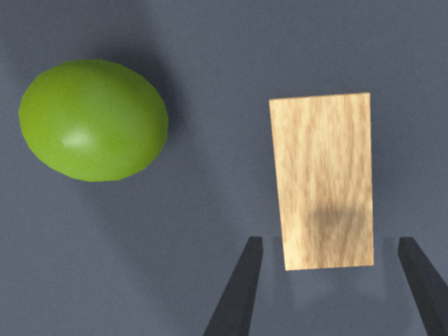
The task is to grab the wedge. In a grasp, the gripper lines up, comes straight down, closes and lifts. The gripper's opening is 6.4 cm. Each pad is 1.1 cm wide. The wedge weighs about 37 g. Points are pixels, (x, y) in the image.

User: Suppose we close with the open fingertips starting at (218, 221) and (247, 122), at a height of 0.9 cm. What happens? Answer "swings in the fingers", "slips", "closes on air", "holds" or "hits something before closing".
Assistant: closes on air
